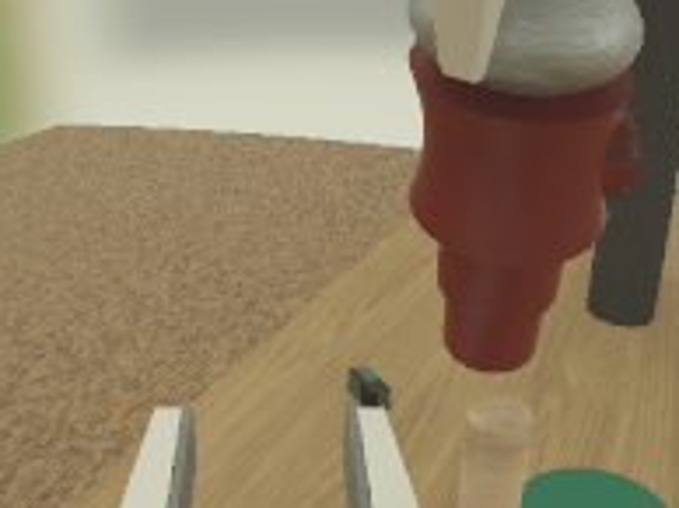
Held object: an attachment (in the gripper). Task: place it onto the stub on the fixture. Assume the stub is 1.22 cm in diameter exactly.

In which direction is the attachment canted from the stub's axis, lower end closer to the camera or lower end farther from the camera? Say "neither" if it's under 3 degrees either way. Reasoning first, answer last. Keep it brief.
If it were straight, the attachment would be seen about 64° from end-on
It's seen about 43° from end-on
Its top leans 64 - 43 = 21° closer to the camera, so its lower end points farther from the camera
=> farther
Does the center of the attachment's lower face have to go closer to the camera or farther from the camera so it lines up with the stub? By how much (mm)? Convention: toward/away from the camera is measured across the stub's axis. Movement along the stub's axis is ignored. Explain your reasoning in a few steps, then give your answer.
Lower end at (489, 337), stub at (502, 408)
Gap along the axis ≈ 12.8 mm
Pushed straight on, it lands at (483, 401)
Its miss has a component of 4.4 px farther from the camera
Scale that way ≈ 2.87 px/mm
Offset = 4.4 / 2.87 = 1.5 mm
=> closer, 1.5 mm
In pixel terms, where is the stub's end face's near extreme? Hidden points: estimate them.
(501, 421)
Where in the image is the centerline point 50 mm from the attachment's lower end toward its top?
(520, 82)
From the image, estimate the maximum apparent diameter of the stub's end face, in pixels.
48 px
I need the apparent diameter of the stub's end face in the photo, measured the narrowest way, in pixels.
25 px
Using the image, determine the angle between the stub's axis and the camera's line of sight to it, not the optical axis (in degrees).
59 degrees
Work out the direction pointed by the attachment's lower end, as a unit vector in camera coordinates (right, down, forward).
[0.11, 0.63, 0.77]
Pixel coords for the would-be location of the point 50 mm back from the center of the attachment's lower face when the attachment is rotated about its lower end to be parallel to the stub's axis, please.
(509, 43)
